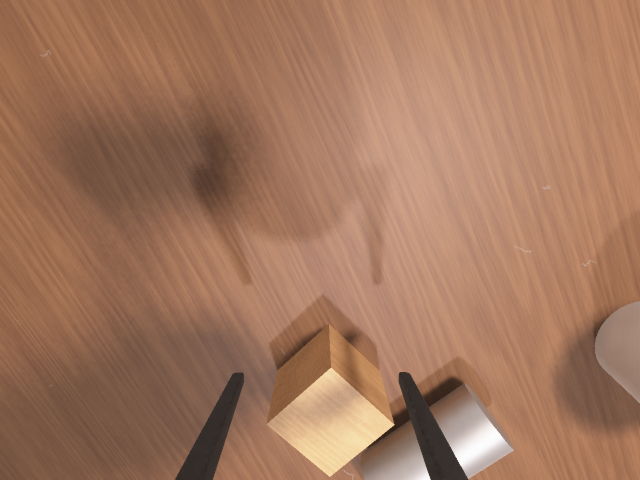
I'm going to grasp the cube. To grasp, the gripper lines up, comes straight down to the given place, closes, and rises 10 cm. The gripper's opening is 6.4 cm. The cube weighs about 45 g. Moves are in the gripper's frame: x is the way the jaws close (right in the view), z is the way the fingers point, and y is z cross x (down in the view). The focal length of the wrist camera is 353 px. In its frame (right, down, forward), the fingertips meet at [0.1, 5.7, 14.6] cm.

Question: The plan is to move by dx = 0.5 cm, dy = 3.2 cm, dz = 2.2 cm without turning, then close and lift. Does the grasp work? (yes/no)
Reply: yes
